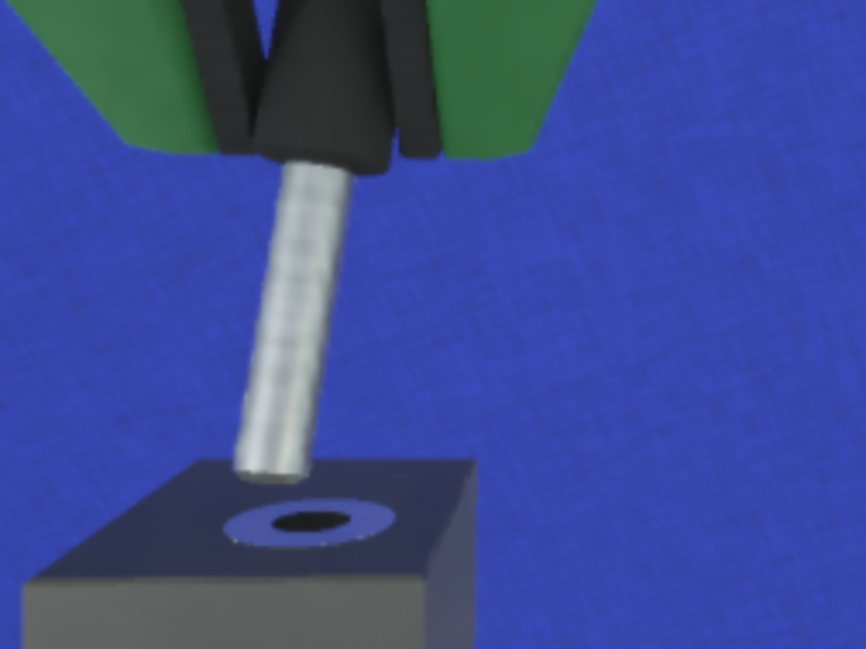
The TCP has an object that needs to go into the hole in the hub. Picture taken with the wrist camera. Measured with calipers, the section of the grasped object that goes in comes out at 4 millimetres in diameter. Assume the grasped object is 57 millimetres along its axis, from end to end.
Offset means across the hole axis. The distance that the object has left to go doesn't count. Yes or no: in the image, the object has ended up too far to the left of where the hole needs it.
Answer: Yes
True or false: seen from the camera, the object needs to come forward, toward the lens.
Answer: False
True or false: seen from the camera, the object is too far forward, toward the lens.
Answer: True
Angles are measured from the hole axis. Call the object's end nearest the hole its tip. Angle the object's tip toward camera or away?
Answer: away
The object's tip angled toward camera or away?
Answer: toward
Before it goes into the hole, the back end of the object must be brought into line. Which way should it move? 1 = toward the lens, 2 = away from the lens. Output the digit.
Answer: 1
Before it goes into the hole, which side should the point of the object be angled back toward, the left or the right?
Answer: It should be angled back toward the right.
